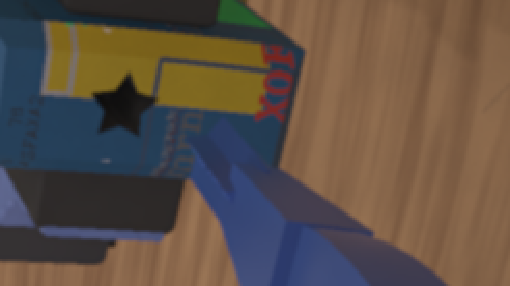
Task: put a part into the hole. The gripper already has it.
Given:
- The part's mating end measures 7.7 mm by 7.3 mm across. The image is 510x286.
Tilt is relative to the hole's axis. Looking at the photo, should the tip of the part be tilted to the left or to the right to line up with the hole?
To the left.

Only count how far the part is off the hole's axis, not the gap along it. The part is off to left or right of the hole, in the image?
Right

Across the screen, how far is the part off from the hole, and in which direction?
6.6 mm to the right

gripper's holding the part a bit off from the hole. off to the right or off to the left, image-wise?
to the right
